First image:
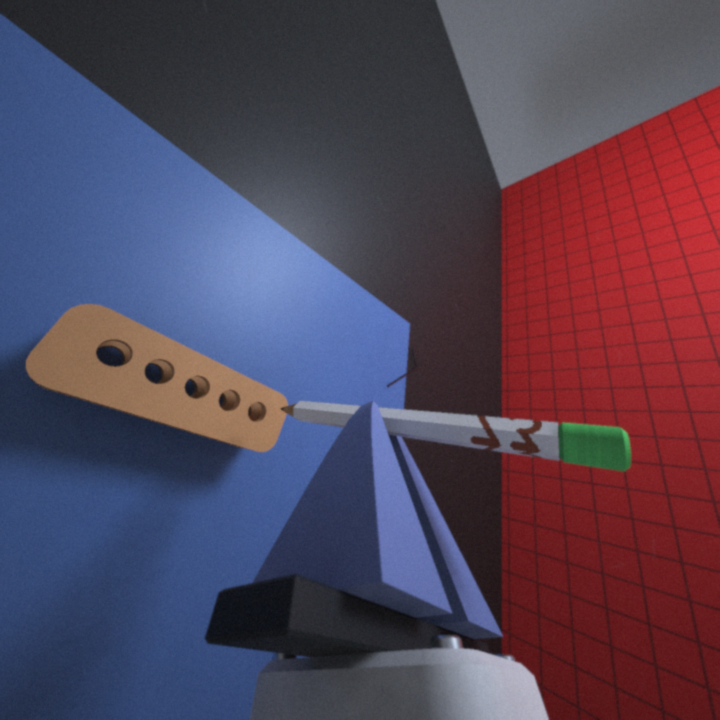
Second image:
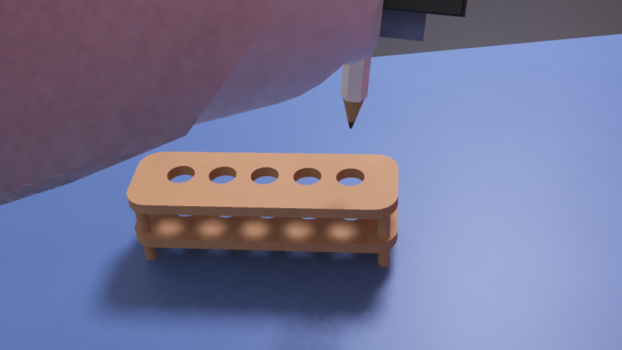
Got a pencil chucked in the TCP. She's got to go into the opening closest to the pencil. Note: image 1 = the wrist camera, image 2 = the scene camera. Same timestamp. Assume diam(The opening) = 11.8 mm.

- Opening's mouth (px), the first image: [257, 411]
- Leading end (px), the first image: [281, 408]
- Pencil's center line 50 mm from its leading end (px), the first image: [354, 417]
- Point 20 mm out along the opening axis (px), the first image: [275, 412]
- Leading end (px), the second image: [350, 127]
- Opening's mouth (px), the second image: [350, 177]
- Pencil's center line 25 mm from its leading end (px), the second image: [355, 74]
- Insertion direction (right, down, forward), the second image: [0.05, 0.79, 0.61]
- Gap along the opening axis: 0.0228 m
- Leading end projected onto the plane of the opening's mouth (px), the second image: [351, 173]
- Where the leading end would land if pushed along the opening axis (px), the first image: [259, 408]

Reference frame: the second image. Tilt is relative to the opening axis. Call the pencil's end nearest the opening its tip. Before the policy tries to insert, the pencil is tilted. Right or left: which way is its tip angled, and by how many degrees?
Left, 6 degrees

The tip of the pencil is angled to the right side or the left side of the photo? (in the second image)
It is angled to the left side.

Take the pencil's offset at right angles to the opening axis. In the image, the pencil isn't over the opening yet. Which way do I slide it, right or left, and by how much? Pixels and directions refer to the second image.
Left, 0.7 mm

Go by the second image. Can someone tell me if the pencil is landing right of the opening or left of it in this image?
It's landing right of it.

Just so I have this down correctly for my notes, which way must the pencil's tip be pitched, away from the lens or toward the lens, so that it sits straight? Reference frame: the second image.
Toward

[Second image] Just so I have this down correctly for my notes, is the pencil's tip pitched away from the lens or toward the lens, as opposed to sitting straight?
Away

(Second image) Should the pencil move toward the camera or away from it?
toward

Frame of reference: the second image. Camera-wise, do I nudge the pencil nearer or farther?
nearer

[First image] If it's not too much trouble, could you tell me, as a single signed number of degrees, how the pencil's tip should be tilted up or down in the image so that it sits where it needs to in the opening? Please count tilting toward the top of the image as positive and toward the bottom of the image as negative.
-3°

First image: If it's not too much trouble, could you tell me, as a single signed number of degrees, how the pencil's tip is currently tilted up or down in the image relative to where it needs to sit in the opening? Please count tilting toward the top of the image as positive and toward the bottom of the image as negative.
+3°
